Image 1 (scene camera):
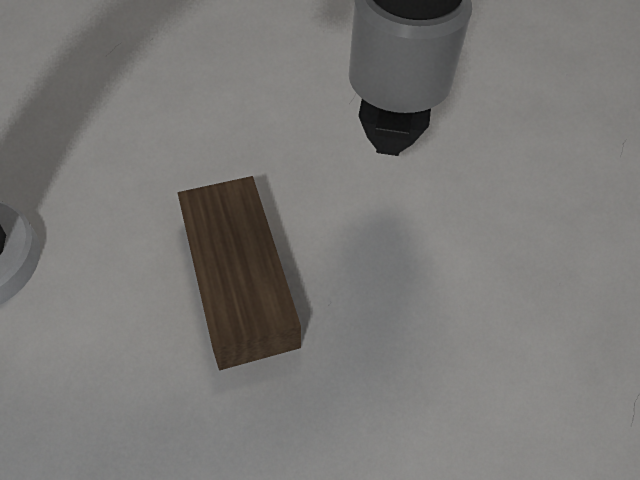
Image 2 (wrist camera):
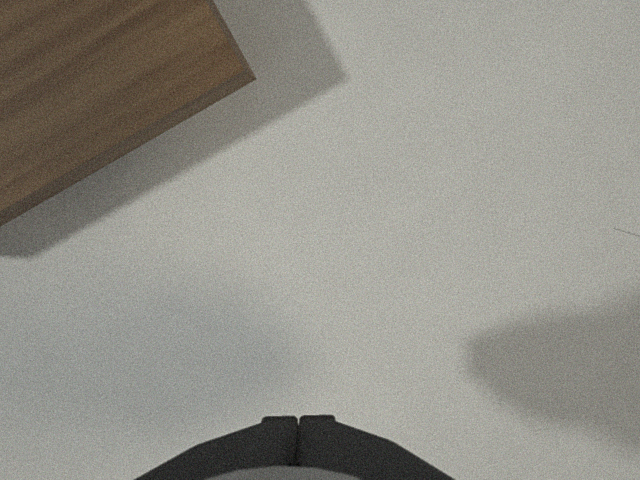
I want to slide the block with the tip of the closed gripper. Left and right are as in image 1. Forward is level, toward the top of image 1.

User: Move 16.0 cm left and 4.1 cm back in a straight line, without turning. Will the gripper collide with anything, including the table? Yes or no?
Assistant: No
